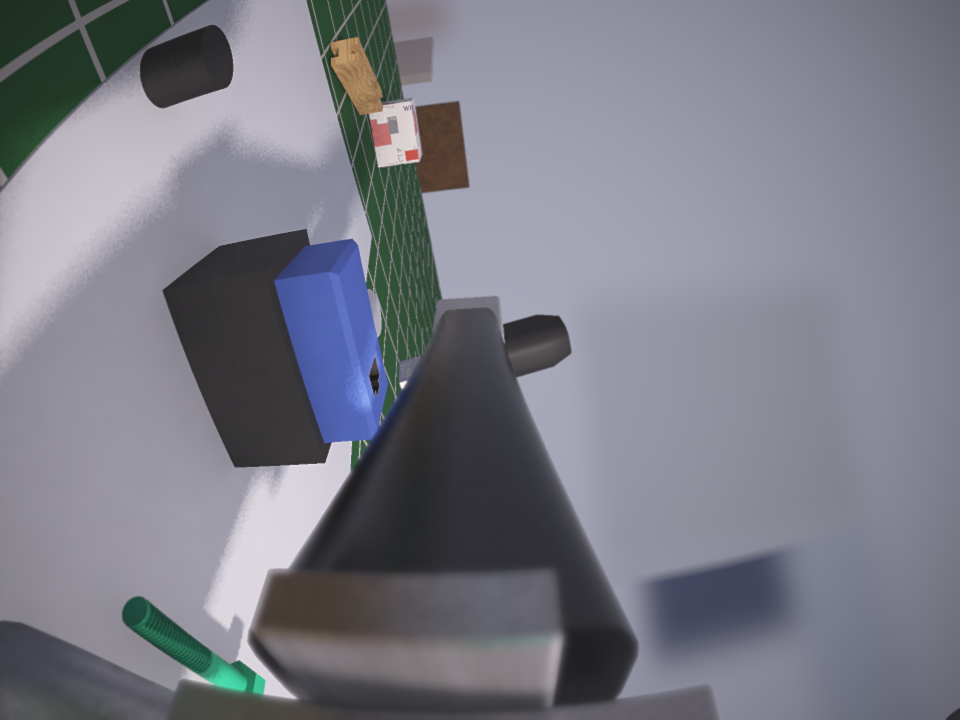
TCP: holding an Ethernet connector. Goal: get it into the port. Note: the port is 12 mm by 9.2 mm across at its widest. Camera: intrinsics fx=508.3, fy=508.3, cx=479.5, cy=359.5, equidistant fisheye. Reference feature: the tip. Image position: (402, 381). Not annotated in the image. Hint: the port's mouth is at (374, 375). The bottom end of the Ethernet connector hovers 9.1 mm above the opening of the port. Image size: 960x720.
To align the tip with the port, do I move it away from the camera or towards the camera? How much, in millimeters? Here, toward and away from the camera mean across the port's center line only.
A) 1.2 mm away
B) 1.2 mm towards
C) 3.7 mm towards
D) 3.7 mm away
D

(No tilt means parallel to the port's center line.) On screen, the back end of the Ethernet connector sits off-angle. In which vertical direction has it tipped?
Up
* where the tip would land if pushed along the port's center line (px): (372, 384)
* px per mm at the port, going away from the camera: 0.8
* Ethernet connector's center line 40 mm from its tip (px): (533, 343)
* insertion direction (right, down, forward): [-0.99, 0.10, 0.03]
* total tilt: 10°
